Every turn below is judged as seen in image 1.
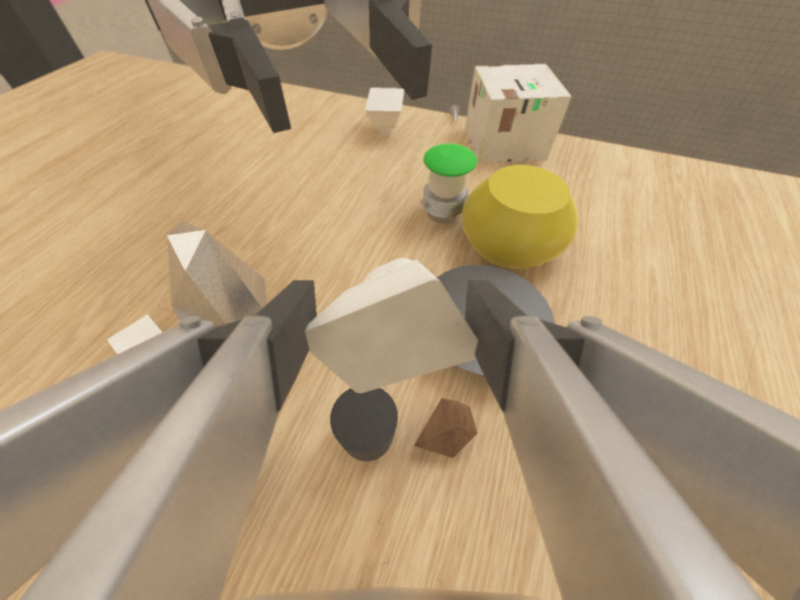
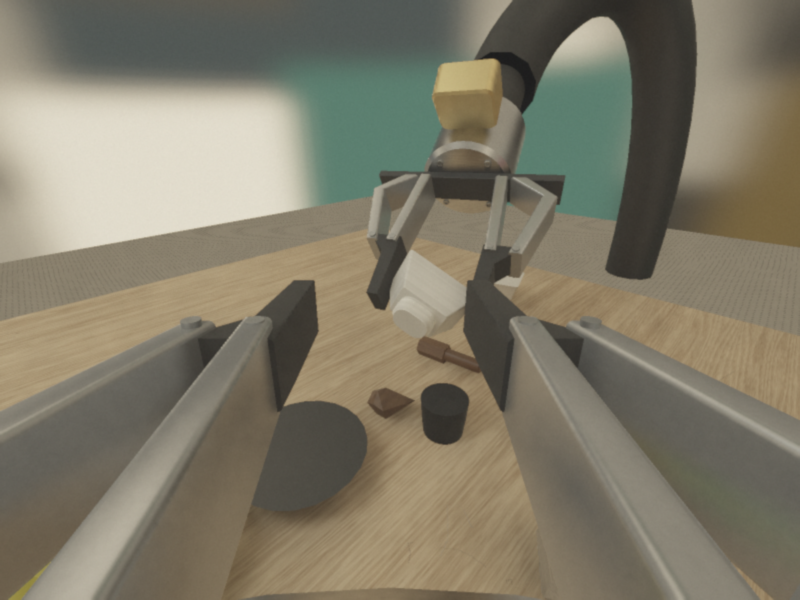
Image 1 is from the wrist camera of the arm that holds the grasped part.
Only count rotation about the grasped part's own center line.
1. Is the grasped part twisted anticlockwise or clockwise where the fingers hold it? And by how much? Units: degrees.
30.8 degrees anticlockwise

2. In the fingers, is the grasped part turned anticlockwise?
yes

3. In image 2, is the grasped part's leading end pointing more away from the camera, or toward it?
toward
